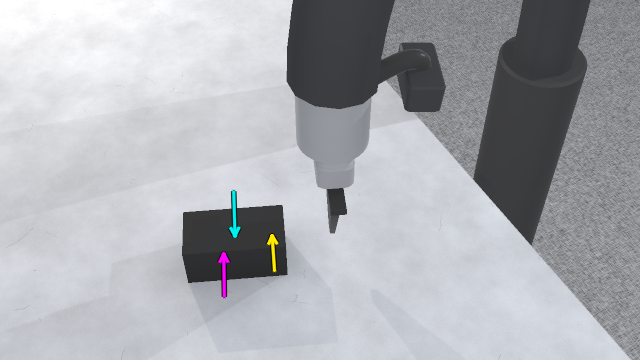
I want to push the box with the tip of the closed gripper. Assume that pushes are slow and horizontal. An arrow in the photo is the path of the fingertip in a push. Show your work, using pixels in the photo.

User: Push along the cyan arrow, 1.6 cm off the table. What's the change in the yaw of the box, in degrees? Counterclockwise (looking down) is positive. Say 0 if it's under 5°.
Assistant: Center of mass: [235, 243]
Path: [233, 191] to [234, 236]
Looking along the push, its line passes 0.1 cm right of the center of mass.
That leaves almost no lever to turn it.
Answer: 0
